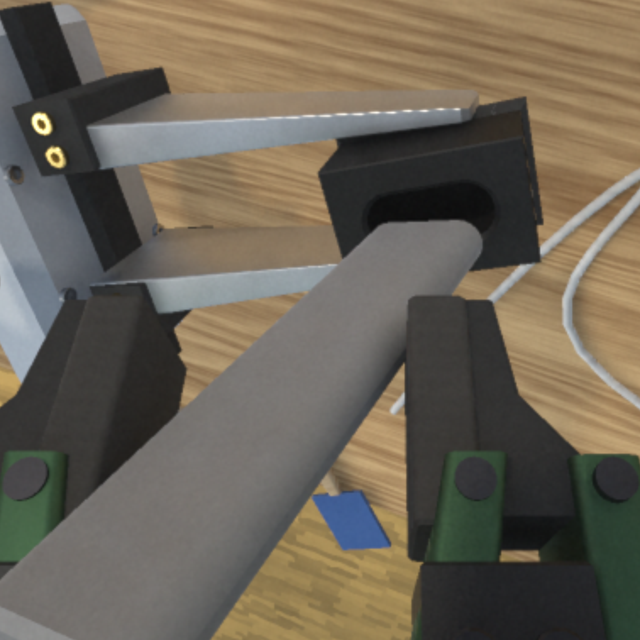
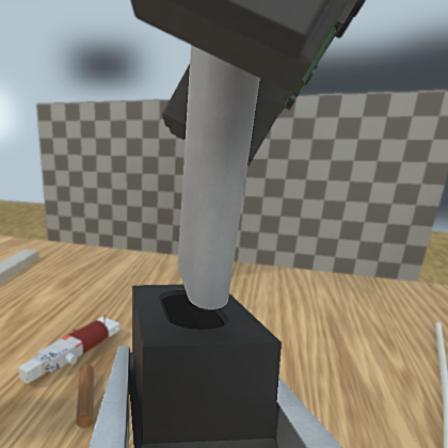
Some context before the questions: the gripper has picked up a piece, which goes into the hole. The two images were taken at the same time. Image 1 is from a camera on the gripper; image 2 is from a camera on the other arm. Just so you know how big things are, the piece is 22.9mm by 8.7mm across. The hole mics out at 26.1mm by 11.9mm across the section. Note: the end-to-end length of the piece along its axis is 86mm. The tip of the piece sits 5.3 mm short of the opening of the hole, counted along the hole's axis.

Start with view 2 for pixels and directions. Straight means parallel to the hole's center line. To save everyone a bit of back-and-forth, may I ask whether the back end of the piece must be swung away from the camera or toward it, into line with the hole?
Away

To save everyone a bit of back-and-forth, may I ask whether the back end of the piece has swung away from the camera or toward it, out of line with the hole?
Toward

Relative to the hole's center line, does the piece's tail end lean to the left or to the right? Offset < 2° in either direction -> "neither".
right

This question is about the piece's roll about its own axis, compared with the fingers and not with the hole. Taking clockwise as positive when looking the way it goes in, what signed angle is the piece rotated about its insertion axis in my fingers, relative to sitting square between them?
-14°

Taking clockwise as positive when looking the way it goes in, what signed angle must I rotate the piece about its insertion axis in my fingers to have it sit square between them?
14°

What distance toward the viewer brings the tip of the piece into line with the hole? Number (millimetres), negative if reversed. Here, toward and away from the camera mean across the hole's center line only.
0.4
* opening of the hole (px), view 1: [429, 218]
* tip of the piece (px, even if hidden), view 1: [428, 239]
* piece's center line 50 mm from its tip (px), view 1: [284, 402]
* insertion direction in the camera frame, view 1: [0.17, -0.44, 0.88]
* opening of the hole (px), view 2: [190, 306]
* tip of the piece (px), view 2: [200, 285]
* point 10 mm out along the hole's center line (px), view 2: [191, 266]
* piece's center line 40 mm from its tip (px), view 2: [218, 102]
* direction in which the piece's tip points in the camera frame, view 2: [0.00, 0.88, 0.47]
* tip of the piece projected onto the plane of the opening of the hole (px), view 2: [199, 306]
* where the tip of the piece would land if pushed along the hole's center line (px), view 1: [430, 228]
